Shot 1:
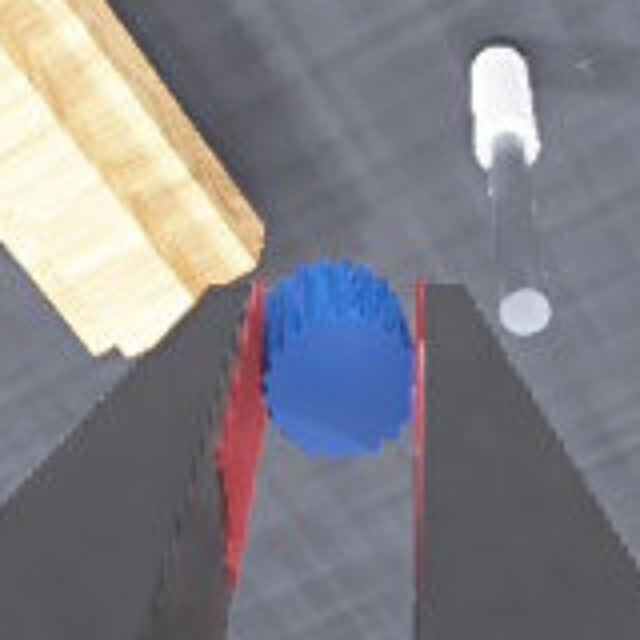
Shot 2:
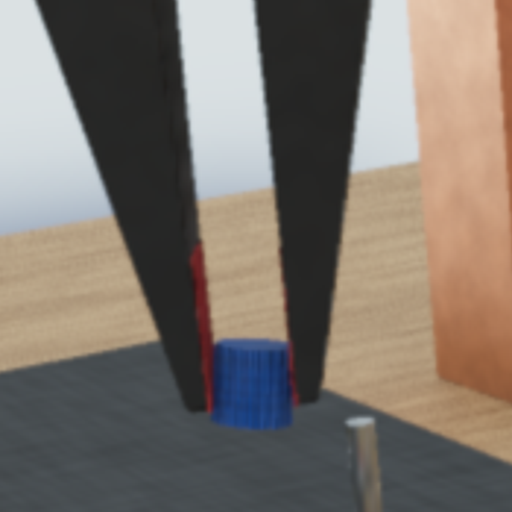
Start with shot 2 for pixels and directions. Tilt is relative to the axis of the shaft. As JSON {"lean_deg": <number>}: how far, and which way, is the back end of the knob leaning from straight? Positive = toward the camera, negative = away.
{"lean_deg": -4}
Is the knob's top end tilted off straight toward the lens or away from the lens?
Away from the lens, 4 degrees.
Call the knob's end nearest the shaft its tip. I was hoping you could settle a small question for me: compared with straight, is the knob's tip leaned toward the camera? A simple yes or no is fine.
Yes
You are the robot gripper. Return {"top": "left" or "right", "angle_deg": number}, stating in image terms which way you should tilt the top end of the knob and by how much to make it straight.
{"top": "left", "angle_deg": 9}
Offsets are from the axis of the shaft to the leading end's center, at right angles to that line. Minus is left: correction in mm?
24.3 mm
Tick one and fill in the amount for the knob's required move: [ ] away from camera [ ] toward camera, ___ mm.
Toward camera, 1.2 mm
